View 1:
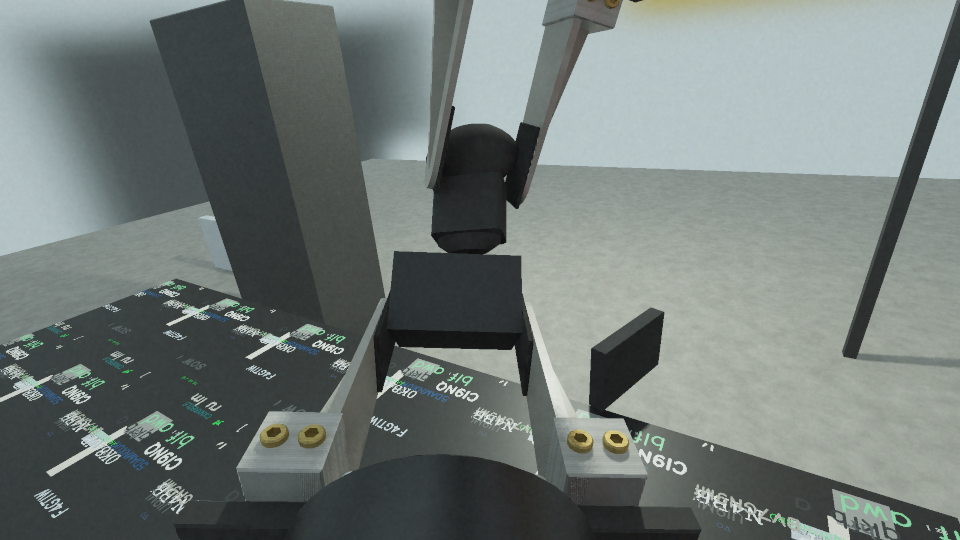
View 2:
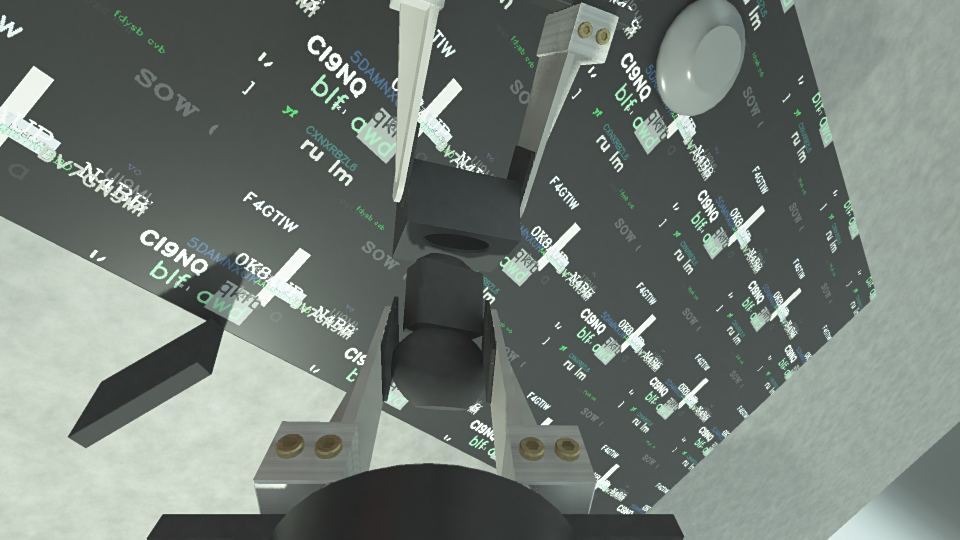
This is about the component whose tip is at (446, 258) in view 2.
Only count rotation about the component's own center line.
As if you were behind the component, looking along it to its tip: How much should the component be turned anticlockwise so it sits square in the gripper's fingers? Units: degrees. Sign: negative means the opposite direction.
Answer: 30
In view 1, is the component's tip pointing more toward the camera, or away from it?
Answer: toward
